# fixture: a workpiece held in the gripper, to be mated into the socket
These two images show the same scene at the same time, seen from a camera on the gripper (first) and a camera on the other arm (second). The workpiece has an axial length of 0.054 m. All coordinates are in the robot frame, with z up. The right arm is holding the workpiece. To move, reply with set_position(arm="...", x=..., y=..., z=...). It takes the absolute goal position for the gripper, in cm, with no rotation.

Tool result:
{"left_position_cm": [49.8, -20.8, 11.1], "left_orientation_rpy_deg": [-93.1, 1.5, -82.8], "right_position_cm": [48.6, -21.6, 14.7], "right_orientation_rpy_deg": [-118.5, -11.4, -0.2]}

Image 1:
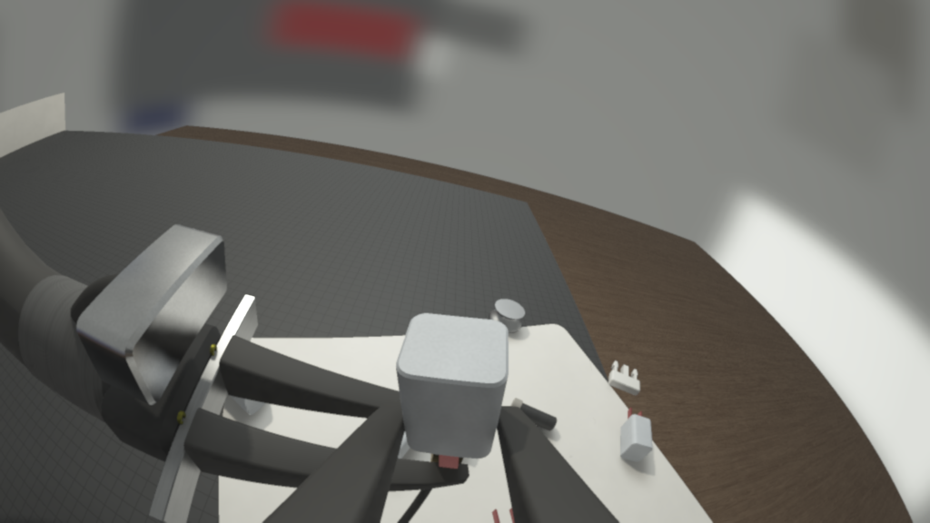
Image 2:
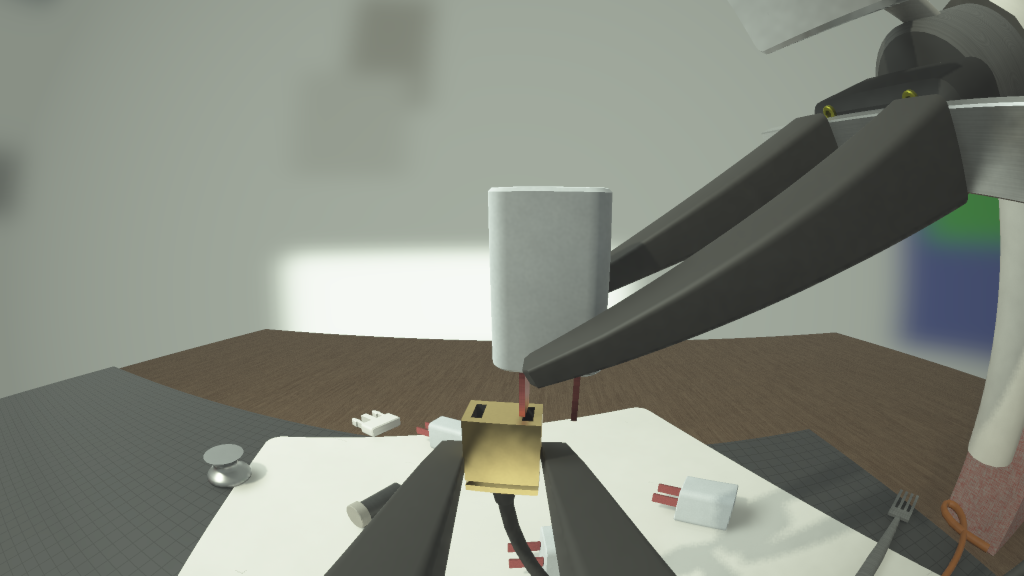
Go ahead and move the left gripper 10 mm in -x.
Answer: set_position(arm="left", x=48.8, y=-20.8, z=11.1)
